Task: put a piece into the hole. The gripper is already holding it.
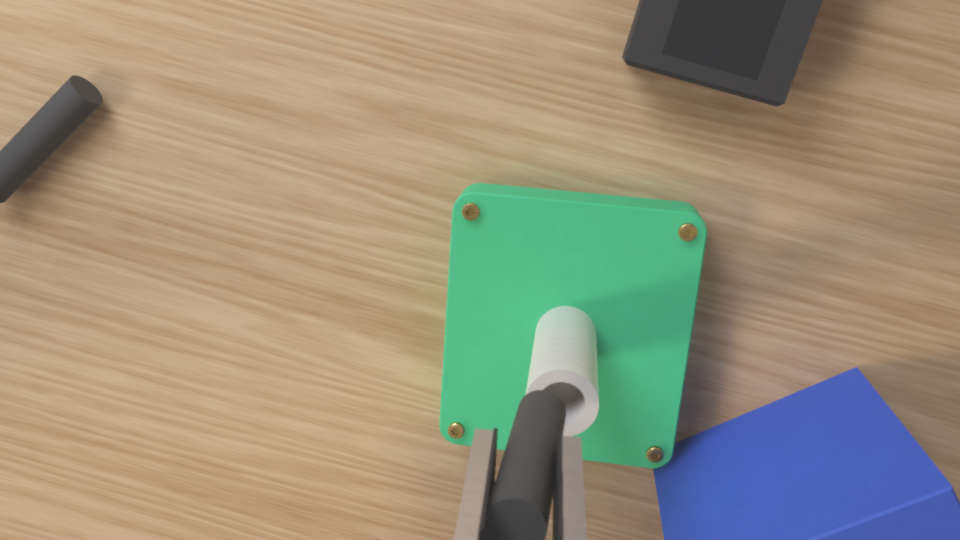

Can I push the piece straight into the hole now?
Not yet. Tilt the piece's rear end 3° to the right and 2° further from the camera, pivoting on its tip. Shift the piece 4.4 mm to the right and 2.5 mm further from the camera. Then push it straight in.
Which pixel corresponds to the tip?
(541, 412)
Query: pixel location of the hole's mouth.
(561, 403)
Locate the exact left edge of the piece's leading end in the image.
(517, 409)
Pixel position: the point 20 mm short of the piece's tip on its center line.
(532, 452)
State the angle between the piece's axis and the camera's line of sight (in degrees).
24
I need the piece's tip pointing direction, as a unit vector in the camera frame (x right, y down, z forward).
[0.17, -0.24, 0.96]
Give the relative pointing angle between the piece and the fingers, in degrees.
6
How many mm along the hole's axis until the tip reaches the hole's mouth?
10.6 mm
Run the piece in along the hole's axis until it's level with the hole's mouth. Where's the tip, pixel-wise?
(544, 392)
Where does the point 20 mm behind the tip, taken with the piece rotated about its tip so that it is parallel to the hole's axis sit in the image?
(537, 456)
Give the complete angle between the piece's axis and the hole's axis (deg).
4
